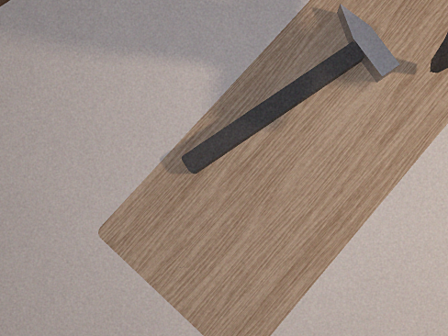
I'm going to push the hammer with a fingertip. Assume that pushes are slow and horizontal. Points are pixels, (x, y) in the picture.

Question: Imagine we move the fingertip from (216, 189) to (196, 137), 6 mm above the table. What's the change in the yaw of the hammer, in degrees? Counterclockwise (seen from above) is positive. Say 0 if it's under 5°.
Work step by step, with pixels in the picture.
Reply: In the picture, it goes mostly up.
The center of mass is at (355, 55).
The push's line passes left of the center of mass.
Pushing up, left of the center of mass, turns it clockwise.
Answer: -11
